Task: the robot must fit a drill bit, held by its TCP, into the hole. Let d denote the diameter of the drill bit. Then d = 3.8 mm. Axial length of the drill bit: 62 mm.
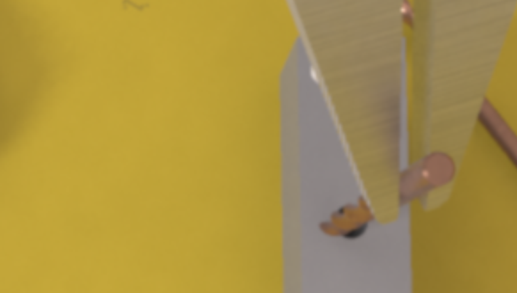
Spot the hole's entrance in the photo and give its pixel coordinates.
(351, 221)
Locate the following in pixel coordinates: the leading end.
(330, 227)
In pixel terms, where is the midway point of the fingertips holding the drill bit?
(404, 204)
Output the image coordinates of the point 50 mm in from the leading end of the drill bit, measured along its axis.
(411, 183)
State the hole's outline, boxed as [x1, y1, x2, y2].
[333, 204, 368, 238]
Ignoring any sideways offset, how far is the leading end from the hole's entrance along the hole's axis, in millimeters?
Can't tell exactly when looking along the axis: roughly 0 to 19 mm. A side view would settle it.
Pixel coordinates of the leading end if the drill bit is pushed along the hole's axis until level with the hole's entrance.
(330, 227)
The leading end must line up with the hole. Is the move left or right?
right
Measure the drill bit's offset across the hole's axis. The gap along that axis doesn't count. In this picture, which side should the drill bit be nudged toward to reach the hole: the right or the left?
It should be nudged toward the right.
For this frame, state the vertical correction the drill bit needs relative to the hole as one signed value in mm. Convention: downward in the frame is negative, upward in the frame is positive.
+0.9 mm
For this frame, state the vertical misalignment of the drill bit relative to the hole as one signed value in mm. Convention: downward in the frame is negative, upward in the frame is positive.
-0.9 mm
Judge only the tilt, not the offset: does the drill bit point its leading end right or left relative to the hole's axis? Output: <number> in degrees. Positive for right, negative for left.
-4
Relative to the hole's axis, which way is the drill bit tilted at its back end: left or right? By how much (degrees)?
right, 4°
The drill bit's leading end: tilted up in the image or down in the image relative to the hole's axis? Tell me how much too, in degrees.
down, 2°
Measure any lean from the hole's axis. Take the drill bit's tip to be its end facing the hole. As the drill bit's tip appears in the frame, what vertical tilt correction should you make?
Tip tilted up
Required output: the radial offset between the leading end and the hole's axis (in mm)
3.3 mm
